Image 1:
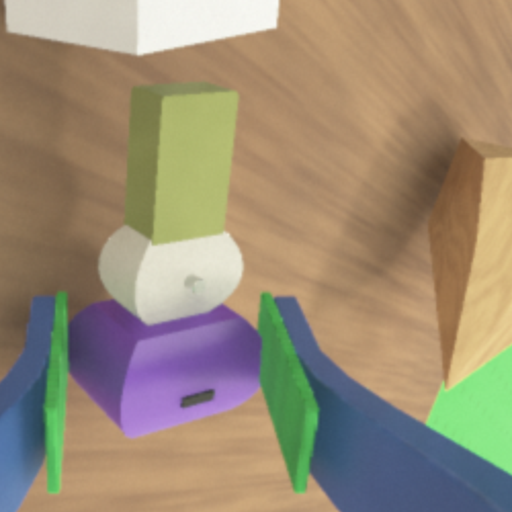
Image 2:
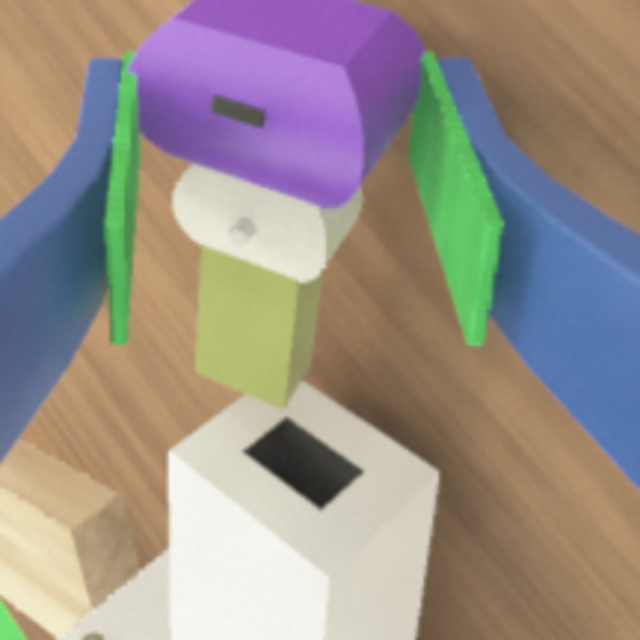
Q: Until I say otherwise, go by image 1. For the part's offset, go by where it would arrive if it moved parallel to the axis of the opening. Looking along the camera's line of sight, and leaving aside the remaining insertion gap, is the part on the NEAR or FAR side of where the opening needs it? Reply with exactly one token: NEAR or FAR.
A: FAR
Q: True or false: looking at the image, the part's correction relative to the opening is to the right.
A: False
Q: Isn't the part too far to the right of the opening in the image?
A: Yes
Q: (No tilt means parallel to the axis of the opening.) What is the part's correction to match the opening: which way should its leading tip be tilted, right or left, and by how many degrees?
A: Left, 1.9 degrees
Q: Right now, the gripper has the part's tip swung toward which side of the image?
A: Right
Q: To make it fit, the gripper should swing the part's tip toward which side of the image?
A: Left
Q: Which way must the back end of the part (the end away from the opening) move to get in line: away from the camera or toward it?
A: Away from the camera
